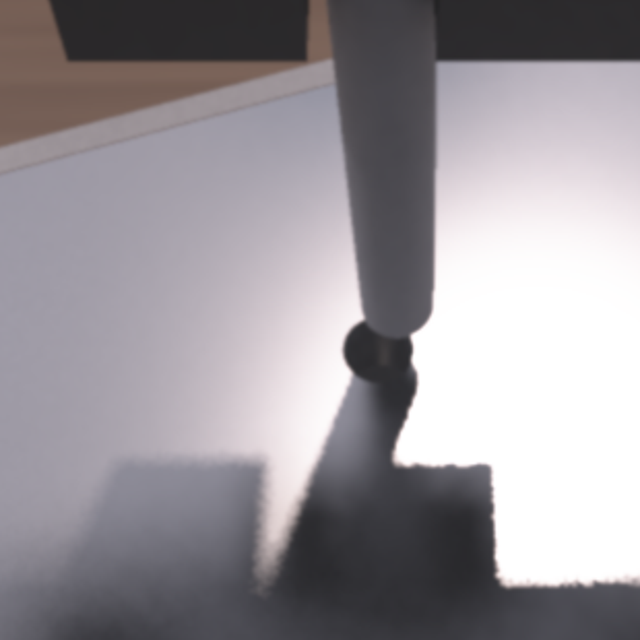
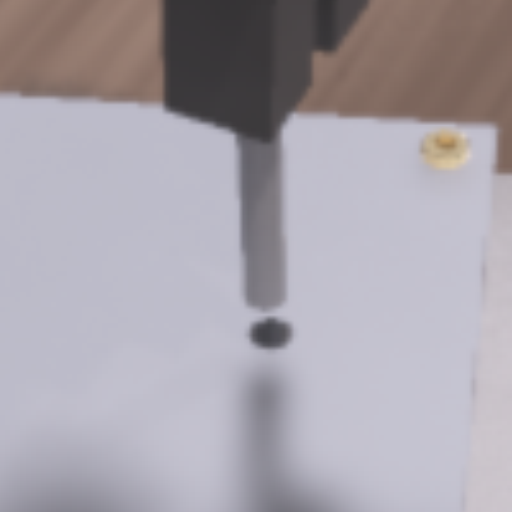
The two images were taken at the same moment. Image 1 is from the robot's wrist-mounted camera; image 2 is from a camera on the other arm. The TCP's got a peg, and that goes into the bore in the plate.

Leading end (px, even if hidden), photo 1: [397, 307]
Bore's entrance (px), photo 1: [378, 349]
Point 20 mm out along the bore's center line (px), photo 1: [372, 173]
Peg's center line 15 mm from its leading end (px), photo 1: [391, 176]
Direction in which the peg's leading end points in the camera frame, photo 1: [0.04, 0.53, 0.85]
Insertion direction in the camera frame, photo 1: [0.02, 0.56, 0.83]
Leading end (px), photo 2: [265, 300]
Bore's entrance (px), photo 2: [271, 333]
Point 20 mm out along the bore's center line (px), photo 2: [271, 182]
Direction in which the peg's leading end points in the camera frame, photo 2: [0.08, 0.68, 0.73]
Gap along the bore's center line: 5.6 mm
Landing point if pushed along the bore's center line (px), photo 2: [265, 341]
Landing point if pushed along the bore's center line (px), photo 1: [397, 349]
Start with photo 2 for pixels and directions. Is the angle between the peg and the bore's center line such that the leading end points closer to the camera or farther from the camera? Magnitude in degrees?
2.1° closer
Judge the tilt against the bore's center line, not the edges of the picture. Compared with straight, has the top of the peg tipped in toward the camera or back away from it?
It has tipped 2.1 degrees back away from the camera.
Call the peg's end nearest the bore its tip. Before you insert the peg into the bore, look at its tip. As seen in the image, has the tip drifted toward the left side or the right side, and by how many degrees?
The right side, 1.6 degrees
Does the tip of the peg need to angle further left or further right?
Further left
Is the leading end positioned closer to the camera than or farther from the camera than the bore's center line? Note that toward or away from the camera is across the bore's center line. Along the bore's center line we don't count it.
Closer
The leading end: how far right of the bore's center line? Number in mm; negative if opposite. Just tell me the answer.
-0.5
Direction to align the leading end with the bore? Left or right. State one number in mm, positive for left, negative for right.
-0.5
